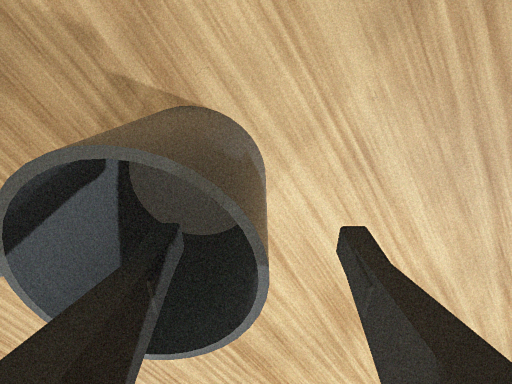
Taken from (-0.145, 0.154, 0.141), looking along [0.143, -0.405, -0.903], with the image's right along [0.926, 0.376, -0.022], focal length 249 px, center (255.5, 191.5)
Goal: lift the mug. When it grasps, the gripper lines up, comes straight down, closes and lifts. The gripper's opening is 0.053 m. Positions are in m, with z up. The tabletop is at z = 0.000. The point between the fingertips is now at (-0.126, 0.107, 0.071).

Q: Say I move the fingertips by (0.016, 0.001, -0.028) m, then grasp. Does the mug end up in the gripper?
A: Yes

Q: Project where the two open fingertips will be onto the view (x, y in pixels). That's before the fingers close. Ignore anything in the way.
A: (236, 209) and (353, 211)
